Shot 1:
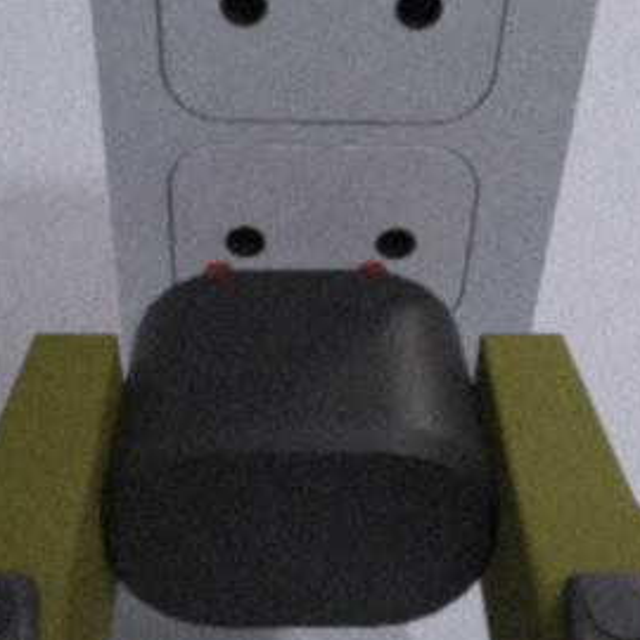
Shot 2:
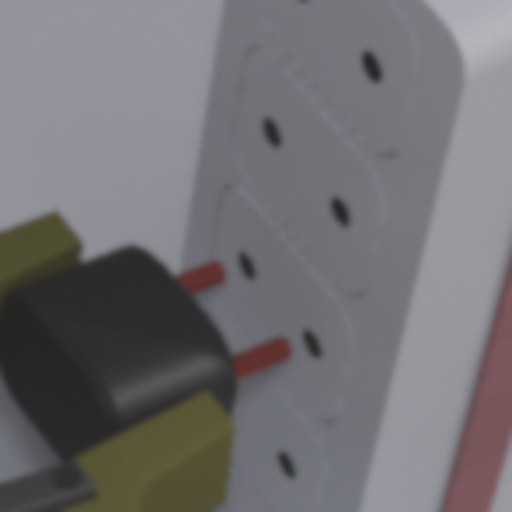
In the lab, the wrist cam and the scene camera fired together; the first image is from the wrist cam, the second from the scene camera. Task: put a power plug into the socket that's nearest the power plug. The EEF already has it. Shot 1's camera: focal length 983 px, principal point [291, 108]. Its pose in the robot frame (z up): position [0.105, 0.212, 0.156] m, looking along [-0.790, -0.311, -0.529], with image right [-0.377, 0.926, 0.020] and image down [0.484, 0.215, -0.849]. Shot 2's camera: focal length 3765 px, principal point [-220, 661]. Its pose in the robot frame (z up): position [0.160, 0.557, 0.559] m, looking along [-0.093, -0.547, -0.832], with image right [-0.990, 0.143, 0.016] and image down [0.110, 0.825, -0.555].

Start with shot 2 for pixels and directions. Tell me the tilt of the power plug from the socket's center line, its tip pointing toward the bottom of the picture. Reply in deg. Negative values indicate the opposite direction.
3

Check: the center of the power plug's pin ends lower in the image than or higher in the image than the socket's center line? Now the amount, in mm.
1.3 mm higher

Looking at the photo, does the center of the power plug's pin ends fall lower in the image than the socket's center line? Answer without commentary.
no

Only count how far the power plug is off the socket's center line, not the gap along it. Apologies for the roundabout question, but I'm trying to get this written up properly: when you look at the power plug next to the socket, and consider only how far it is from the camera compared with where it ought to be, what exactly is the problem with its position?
It's too far from the camera

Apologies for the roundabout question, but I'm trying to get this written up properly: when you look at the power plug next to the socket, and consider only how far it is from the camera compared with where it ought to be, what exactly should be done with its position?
Move it closer to the camera

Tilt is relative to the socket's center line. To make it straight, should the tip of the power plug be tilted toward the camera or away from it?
The tip should be tilted 5° toward the camera.

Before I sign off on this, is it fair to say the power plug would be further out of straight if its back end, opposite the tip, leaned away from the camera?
No
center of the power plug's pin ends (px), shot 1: [295, 273]
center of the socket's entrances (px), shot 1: [320, 243]
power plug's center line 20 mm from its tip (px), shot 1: [297, 383]
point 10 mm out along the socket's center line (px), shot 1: [322, 297]
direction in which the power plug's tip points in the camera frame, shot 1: [-0.01, -0.44, 0.90]
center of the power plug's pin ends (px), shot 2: [253, 308]
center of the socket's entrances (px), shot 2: [279, 304]
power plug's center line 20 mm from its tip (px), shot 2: [154, 348]
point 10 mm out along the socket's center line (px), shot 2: [229, 328]
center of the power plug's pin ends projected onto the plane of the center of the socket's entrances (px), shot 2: [266, 302]
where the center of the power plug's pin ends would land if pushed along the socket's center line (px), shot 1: [295, 258]

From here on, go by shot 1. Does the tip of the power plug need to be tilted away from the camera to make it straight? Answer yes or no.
no

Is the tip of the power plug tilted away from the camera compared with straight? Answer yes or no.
yes
